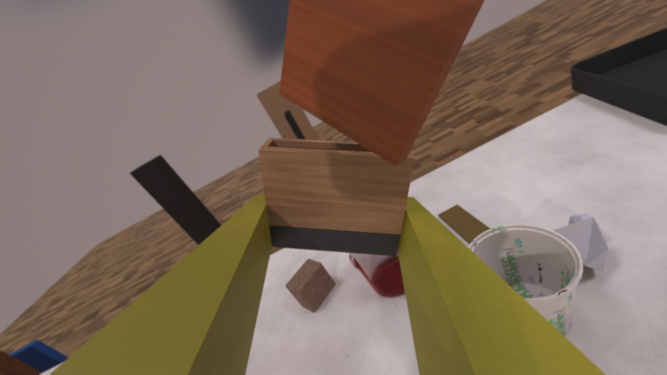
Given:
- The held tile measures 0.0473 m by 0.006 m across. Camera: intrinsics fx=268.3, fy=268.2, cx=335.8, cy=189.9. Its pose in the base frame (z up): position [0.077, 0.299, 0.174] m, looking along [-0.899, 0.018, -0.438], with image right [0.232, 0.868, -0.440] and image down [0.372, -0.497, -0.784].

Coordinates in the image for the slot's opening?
x=336, y=146
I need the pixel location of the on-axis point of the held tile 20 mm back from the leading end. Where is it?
x=355, y=57
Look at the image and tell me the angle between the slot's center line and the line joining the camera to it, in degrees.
68°
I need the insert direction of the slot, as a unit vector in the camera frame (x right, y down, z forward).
[-0.02, 0.86, 0.51]
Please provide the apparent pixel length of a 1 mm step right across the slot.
2.8
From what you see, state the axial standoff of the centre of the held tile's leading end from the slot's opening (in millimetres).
10.0 mm
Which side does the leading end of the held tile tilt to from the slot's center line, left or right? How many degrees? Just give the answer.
Left, 13°
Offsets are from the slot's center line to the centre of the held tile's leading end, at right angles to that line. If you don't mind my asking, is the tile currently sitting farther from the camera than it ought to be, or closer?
closer
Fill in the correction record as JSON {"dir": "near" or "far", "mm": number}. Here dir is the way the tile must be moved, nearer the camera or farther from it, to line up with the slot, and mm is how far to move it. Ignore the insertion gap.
{"dir": "far", "mm": 7.1}
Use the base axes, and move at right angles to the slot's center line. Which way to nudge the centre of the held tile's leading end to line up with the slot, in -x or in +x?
-x
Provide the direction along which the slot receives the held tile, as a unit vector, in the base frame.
[-0.15, -0.44, -0.89]
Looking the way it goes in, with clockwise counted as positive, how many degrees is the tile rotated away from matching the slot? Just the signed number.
+33
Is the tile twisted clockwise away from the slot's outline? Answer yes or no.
Yes
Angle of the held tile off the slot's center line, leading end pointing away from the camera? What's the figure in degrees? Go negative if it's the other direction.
8
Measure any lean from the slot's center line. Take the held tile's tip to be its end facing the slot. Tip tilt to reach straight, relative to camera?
8° toward the camera.
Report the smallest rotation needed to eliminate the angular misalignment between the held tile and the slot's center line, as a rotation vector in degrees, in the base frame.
[10, -11, 4]
